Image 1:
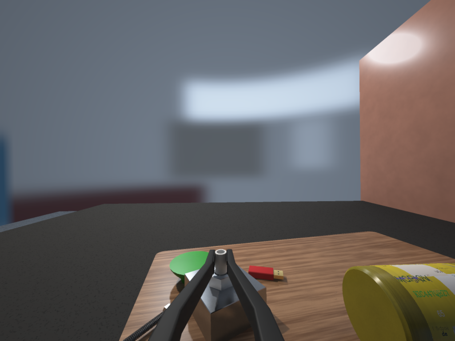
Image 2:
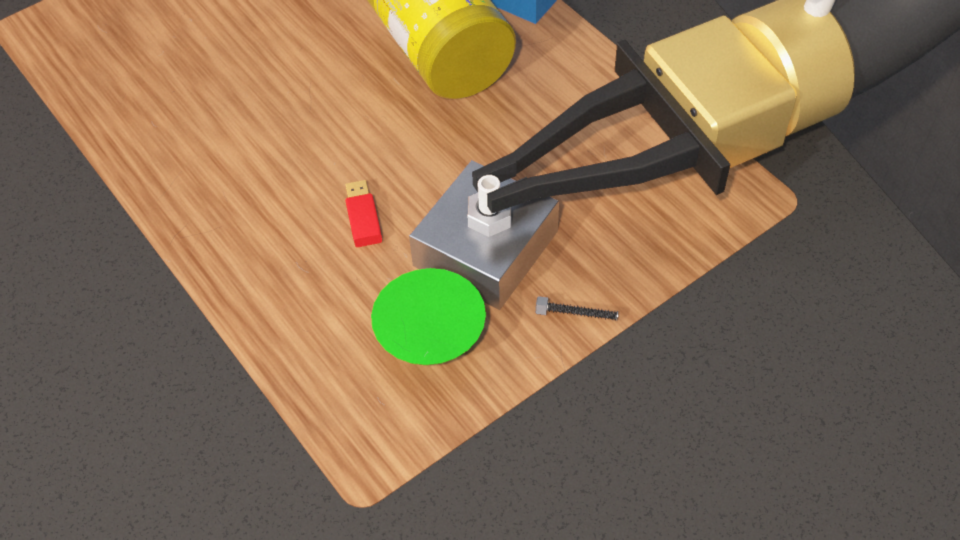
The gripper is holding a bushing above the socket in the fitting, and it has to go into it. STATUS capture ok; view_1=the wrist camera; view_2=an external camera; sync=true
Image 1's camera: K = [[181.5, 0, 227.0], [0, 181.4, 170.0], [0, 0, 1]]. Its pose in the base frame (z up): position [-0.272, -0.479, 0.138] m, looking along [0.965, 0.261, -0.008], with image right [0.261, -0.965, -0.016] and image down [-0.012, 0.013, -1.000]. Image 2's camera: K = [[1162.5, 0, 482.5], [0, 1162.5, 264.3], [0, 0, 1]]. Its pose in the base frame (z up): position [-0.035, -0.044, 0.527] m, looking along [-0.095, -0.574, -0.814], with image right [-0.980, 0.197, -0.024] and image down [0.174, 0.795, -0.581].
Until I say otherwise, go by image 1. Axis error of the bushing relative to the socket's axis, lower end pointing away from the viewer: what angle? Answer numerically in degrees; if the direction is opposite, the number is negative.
0
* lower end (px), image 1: (221, 271)
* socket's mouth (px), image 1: (221, 271)
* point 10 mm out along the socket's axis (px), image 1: (221, 261)
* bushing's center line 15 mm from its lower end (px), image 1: (220, 255)
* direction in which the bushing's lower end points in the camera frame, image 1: [0.02, 1.00, 0.01]
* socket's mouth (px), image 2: (489, 206)
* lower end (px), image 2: (489, 206)
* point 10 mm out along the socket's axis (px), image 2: (489, 194)
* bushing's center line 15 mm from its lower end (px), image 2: (489, 188)
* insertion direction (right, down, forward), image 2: [0.02, 0.58, 0.81]
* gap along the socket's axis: 0 mm
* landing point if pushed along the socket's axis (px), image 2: (489, 206)
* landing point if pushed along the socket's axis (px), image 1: (221, 271)
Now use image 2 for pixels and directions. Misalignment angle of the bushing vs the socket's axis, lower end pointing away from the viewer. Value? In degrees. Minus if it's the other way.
0
